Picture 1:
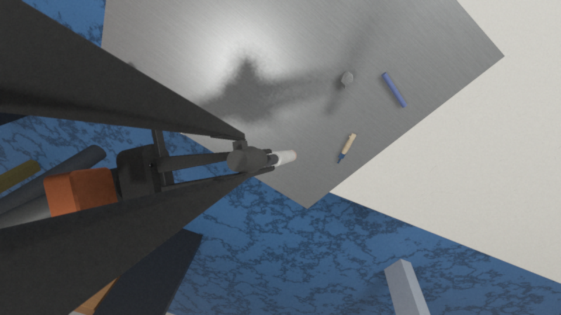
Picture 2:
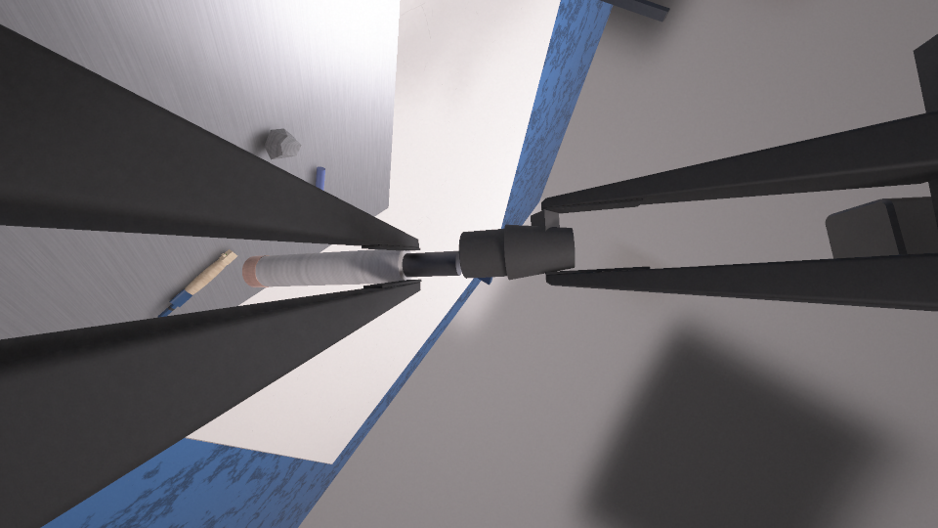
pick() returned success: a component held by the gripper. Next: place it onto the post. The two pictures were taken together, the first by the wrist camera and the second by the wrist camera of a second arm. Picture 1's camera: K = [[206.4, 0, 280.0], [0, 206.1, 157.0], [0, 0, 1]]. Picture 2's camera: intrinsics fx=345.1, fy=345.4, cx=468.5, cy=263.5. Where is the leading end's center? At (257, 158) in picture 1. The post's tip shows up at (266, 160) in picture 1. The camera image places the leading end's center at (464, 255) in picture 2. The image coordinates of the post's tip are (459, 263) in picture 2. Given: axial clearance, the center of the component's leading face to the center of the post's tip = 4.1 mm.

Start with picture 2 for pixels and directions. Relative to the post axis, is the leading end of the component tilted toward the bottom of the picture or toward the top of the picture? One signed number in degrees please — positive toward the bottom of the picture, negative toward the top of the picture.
1.1

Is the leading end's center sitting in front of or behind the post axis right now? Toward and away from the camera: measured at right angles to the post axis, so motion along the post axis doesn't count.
In front

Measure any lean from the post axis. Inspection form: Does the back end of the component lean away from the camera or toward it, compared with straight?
The back end leans 2.5° away from the camera.

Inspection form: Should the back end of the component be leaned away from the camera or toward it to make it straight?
The back end should be leaned 2.5° toward the camera.
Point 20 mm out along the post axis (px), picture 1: (257, 162)
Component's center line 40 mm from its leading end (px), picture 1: (237, 160)
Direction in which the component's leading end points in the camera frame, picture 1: [0.22, -0.03, 0.98]
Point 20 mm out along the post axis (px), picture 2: (507, 261)
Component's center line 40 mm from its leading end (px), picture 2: (569, 248)
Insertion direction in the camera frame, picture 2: [-0.97, 0.04, 0.26]
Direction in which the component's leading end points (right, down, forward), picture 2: [-0.98, 0.06, 0.21]
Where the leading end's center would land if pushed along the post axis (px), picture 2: (454, 255)
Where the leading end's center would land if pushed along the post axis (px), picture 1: (258, 158)

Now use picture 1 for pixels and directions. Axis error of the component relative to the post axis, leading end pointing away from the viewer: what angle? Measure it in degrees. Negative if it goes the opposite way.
2.5
